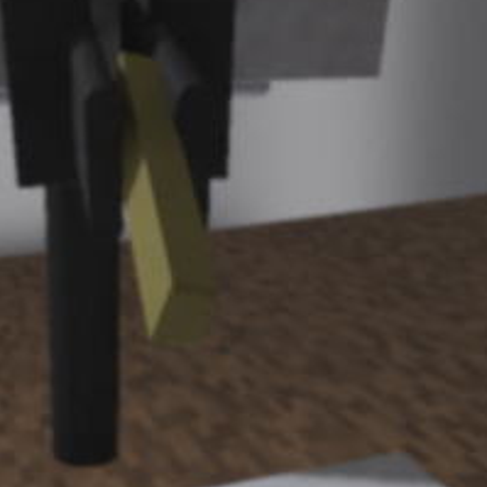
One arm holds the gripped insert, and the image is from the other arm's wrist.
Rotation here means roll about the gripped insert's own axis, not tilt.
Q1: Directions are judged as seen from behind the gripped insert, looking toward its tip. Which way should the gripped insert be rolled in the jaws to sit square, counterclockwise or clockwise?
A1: clockwise
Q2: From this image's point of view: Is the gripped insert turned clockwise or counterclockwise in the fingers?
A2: clockwise
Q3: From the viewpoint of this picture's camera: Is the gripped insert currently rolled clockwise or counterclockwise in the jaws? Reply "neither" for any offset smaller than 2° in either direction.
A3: clockwise
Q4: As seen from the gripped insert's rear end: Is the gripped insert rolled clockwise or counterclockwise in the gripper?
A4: counterclockwise
